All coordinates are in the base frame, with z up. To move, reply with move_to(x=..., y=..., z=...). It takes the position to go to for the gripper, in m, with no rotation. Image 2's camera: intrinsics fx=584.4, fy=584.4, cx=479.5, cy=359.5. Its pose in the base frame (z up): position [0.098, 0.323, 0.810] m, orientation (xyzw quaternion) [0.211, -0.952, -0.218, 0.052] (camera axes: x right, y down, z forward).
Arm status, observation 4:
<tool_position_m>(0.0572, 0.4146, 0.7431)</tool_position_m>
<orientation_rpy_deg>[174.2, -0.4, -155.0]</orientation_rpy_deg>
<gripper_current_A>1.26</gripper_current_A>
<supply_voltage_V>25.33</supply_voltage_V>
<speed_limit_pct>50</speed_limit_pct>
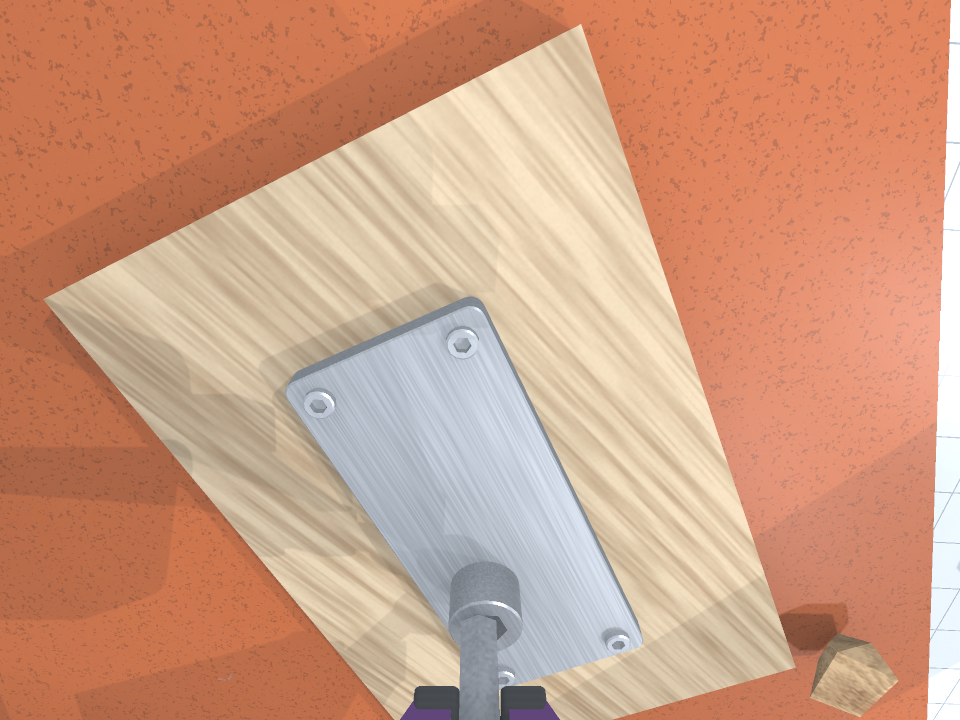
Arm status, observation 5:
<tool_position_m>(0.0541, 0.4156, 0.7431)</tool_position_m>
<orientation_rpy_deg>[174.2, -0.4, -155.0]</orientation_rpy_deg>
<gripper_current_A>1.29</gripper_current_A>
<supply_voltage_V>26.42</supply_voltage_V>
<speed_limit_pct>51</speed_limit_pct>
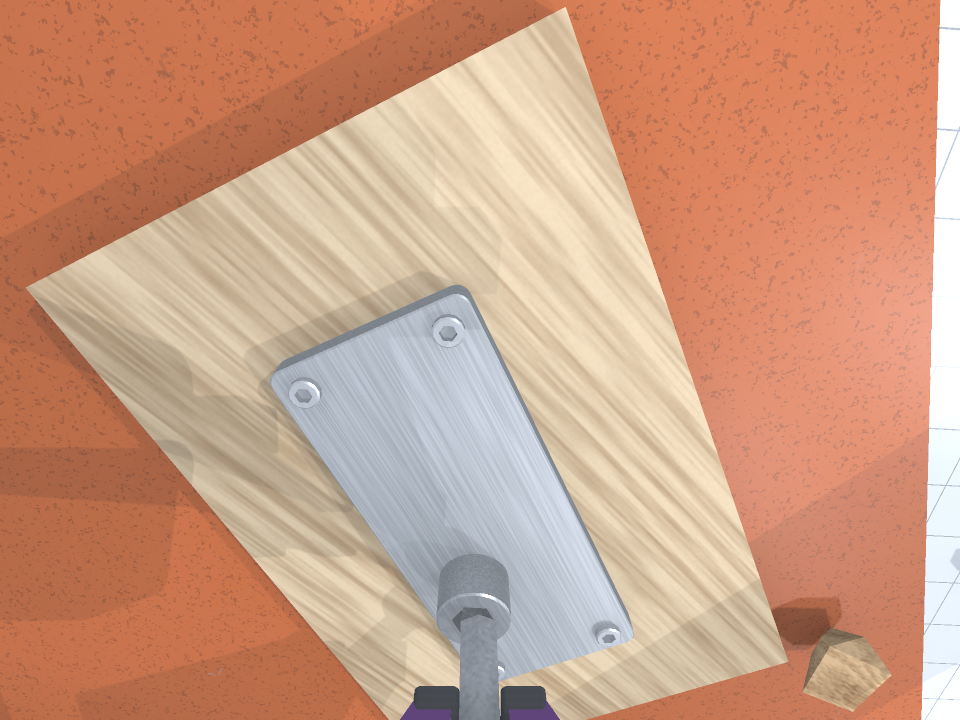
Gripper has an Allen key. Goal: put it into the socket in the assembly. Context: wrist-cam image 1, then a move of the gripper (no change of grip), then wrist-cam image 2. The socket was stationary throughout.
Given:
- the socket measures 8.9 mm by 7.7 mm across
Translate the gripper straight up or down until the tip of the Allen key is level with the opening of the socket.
move_to(x=0.0541, y=0.4156, z=0.7426)
